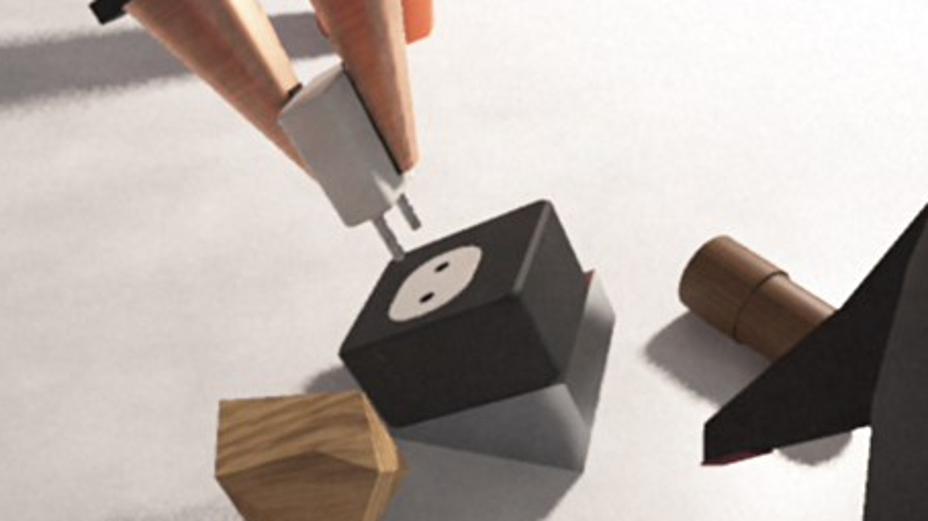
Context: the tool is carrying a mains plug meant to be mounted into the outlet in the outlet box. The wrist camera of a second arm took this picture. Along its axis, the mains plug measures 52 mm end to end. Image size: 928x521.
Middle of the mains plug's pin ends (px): (409, 242)
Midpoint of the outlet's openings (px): (434, 282)
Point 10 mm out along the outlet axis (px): (419, 256)
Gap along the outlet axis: 15 mm
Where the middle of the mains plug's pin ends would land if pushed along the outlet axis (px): (433, 283)
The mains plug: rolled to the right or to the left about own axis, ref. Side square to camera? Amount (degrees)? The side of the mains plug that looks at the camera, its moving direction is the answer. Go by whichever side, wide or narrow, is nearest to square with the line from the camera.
Left, 30 deg
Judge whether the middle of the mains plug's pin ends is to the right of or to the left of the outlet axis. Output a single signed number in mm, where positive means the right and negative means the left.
0
